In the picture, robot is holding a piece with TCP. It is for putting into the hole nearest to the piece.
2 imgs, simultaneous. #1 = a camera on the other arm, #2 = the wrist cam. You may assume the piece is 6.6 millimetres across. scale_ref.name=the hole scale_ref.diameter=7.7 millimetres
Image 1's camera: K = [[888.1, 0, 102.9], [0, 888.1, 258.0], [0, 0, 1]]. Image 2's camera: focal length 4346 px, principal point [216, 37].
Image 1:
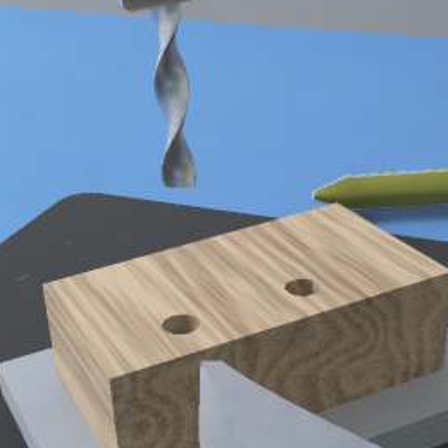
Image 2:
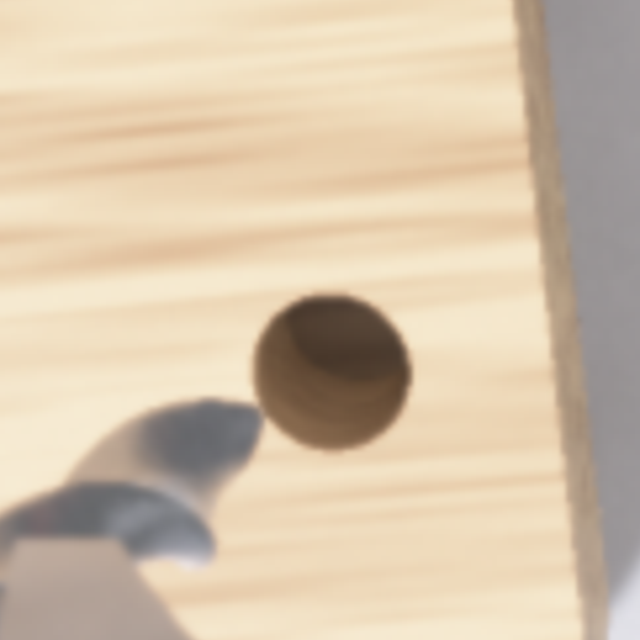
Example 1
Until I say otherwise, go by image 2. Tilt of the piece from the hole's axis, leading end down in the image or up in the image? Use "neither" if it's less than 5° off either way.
neither

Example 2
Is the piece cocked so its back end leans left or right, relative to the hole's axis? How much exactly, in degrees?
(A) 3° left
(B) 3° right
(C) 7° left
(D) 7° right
C

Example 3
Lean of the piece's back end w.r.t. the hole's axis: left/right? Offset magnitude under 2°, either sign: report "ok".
left

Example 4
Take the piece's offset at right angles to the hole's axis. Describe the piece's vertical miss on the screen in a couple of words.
Too far up

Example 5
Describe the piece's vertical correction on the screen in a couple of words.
Move it down
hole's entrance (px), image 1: [181, 324]
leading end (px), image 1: [179, 185]
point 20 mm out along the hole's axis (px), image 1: [174, 235]
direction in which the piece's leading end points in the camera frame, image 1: [0.11, 0.93, 0.34]
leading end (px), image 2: [205, 461]
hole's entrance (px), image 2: [331, 372]
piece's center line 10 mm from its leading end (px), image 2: [141, 512]
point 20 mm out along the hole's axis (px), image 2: [288, 472]
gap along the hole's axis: 28.9 mm
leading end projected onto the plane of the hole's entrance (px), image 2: [278, 317]
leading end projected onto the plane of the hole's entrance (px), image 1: [189, 315]

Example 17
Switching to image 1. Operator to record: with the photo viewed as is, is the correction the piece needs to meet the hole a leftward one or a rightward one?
Leftward

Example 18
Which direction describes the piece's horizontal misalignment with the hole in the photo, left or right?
Right
